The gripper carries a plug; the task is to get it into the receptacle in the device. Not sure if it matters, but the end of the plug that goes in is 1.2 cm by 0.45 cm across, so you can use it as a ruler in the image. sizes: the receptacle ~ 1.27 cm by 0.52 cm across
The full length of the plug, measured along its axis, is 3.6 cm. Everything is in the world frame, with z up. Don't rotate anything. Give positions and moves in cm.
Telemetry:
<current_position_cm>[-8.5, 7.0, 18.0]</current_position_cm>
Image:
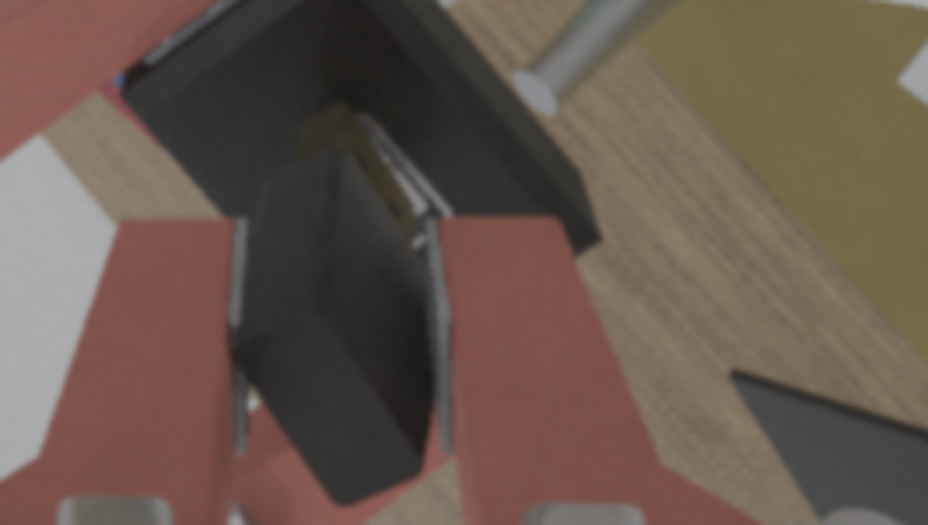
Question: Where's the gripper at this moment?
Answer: [-8.5, 7.0, 18.0]
